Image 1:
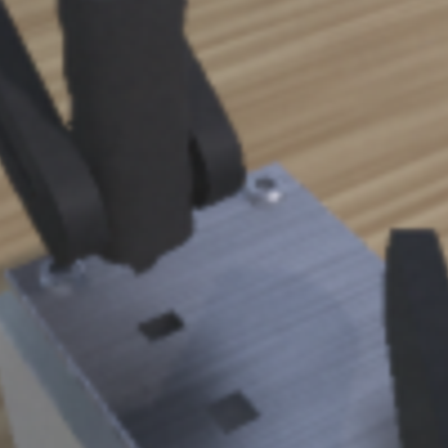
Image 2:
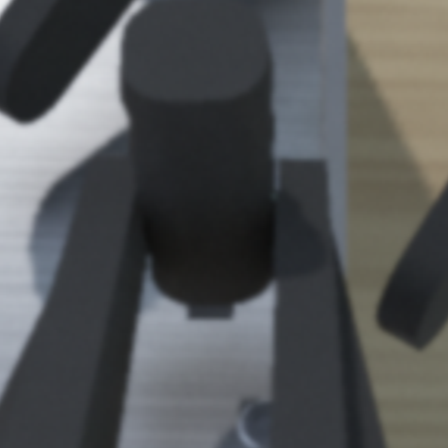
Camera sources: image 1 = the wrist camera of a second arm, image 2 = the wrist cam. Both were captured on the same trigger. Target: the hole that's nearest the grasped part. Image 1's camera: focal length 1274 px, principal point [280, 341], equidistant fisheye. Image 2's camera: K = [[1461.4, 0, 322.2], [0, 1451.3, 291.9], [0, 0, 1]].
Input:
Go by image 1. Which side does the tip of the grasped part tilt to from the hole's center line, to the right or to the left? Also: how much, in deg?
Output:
1 deg left
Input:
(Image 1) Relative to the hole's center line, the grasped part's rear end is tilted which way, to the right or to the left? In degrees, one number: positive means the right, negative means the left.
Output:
1
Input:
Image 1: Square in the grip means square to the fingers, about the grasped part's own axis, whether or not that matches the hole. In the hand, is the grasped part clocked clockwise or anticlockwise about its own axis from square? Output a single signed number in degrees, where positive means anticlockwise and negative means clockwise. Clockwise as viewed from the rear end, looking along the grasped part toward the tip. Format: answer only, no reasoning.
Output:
3
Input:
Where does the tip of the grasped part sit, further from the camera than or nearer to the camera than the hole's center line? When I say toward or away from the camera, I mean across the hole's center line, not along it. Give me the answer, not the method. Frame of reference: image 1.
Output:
Further
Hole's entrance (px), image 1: [161, 326]
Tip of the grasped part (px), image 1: [141, 269]
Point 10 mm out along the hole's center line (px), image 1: [155, 262]
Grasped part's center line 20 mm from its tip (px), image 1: [130, 126]
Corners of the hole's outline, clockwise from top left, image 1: [135, 325], [172, 309], [187, 327], [150, 343]
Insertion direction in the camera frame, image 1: [0.00, 0.70, 0.71]
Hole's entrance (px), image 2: [210, 305]
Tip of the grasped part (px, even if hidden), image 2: [216, 287]
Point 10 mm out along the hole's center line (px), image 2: [206, 259]
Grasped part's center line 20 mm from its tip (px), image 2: [206, 178]
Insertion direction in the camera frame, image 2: [-0.03, 0.47, 0.88]
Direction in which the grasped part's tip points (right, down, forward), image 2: [-0.02, 0.48, 0.88]
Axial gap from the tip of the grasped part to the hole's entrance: 7.9 mm
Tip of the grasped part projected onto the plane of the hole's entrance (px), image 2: [218, 322]
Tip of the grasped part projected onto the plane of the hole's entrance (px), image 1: [146, 319]
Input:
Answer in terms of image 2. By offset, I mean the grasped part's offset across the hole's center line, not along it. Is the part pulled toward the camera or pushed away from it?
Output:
pulled
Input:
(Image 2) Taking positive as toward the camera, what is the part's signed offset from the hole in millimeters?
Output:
+2.1 mm
